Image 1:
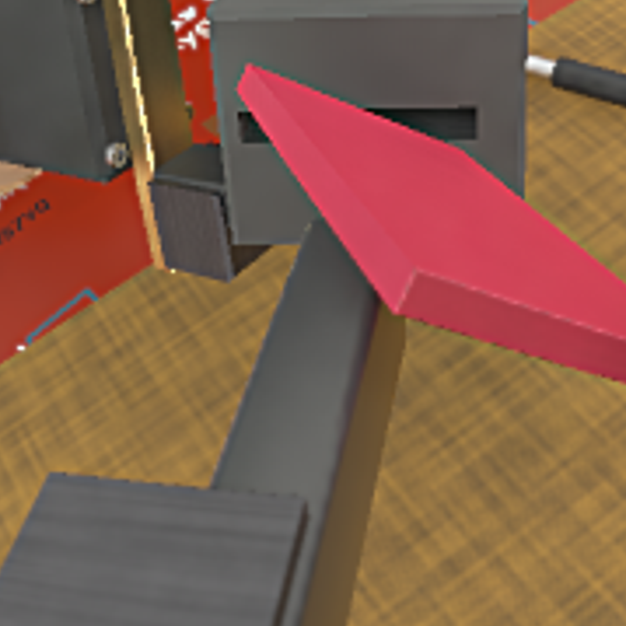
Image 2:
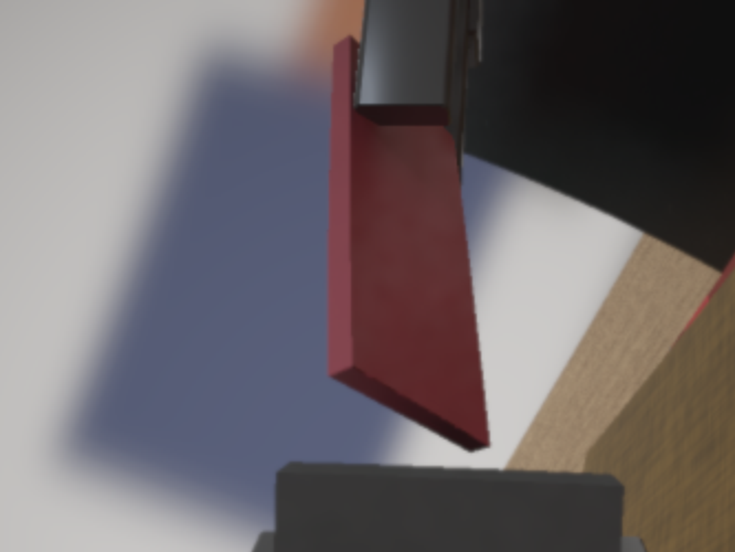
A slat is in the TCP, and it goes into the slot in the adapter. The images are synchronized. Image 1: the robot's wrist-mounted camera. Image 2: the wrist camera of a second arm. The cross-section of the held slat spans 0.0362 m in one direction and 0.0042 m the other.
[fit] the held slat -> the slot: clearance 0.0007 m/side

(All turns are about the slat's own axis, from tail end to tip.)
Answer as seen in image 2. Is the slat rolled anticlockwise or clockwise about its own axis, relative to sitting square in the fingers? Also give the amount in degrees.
anticlockwise, 26.9 degrees
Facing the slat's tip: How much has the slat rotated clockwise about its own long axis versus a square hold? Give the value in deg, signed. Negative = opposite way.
-26.9
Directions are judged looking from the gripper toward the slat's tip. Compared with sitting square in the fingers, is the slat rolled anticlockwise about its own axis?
no
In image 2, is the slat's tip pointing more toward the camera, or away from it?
toward
